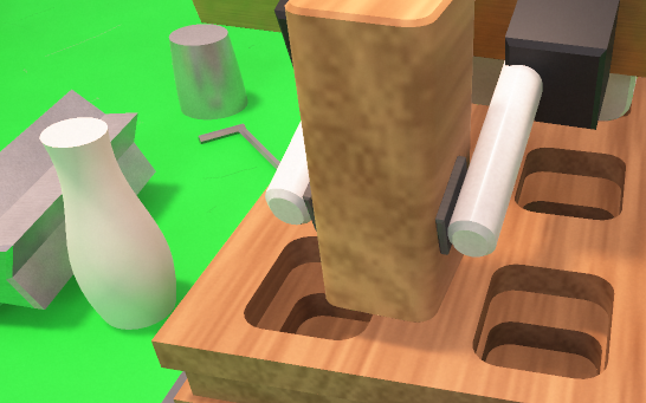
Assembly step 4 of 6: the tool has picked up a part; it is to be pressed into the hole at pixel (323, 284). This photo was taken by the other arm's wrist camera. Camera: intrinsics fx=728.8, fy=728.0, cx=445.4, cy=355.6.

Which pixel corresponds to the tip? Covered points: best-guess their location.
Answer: [399, 272]

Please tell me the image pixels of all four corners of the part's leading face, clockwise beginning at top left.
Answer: [374, 226], [466, 243], [428, 325], [324, 304]

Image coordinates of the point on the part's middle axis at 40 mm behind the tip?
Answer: [389, 76]

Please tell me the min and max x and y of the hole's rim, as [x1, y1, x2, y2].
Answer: [234, 233, 403, 344]

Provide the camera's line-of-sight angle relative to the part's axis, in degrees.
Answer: 52 deg

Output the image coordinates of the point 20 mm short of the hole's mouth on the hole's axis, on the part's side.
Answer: [312, 202]

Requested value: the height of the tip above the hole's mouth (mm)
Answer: 6.8 mm

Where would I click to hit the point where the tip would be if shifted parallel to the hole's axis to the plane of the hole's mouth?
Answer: [400, 298]

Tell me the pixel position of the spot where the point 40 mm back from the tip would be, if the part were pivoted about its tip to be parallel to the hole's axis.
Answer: [389, 76]

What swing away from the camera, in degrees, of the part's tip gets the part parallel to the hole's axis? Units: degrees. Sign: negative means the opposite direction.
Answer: 0

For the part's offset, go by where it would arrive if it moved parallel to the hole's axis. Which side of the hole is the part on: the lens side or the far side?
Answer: the lens side

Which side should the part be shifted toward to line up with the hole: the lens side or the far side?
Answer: the far side

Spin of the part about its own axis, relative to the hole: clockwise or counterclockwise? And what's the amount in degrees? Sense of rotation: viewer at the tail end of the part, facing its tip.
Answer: Clockwise, 4 deg

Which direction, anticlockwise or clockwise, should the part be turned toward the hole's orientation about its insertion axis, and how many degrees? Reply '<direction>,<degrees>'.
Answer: anticlockwise,4

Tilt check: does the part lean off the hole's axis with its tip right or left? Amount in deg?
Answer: 0 deg

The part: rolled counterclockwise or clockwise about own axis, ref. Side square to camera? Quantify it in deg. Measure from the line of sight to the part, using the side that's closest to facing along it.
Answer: Clockwise, 21 deg
